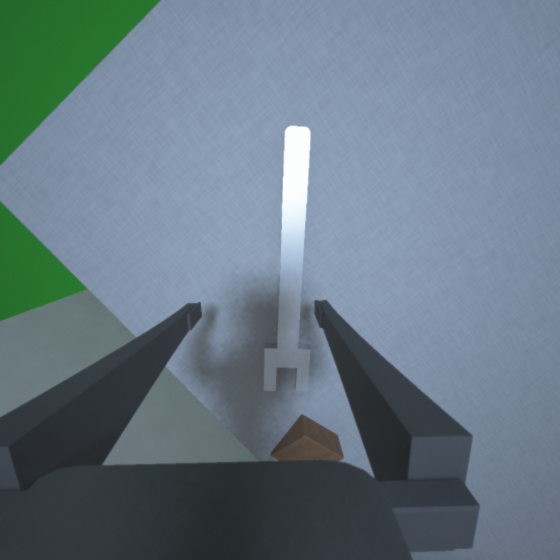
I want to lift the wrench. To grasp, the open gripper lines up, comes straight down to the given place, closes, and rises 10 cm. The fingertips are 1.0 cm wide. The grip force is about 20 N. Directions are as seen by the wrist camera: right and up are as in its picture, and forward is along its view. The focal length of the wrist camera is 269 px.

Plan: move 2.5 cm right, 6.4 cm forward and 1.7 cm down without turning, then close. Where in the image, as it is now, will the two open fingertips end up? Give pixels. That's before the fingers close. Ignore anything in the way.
[250, 320] and [332, 318]

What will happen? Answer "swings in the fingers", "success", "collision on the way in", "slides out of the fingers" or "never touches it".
success

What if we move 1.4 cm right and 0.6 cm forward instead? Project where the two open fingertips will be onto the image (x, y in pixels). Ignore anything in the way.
[225, 308] and [334, 305]

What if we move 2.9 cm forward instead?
[212, 305] and [309, 303]
